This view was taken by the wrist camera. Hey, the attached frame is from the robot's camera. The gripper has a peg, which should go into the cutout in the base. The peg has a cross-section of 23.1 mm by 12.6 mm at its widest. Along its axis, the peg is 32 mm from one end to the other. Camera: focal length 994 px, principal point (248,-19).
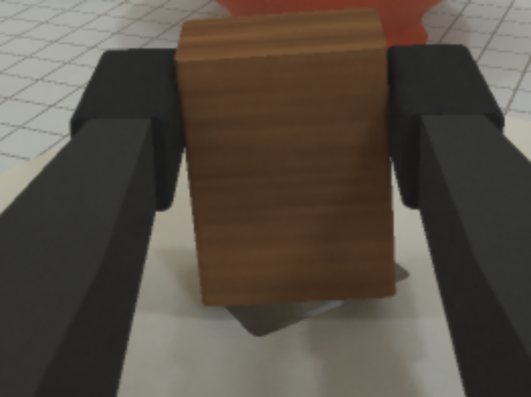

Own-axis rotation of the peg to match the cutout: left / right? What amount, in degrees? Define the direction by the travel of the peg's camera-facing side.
Right, 33 degrees
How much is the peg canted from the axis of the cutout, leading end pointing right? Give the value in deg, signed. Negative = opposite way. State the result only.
3
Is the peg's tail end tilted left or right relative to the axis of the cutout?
Left
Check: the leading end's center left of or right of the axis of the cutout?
Left
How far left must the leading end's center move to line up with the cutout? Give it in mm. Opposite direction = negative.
-1.3
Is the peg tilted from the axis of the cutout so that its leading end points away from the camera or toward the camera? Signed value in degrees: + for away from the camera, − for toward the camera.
2
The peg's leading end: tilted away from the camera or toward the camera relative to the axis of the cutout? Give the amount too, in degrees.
Away, 2 degrees
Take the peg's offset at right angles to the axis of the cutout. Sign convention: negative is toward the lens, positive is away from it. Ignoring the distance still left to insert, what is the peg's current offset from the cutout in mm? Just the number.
-2.0
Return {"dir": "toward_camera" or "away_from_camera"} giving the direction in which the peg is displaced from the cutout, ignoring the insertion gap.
{"dir": "toward_camera"}
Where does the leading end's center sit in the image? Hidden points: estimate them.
(297,270)
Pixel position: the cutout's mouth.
(308,279)
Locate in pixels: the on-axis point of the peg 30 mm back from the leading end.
(280,47)
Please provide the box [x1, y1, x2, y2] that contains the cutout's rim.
[201, 230, 413, 339]
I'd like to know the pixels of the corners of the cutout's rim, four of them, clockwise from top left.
(201,284), (351,230), (413,275), (255,339)
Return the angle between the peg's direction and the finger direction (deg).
87 degrees
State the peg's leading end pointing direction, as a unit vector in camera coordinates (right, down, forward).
[0.08, 0.94, 0.32]
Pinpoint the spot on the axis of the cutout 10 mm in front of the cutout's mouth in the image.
(307,209)
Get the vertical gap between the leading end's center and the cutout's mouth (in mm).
2.7 mm
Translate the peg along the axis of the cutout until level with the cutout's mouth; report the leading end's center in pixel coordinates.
(298,289)
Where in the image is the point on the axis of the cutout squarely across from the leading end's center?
(308,261)
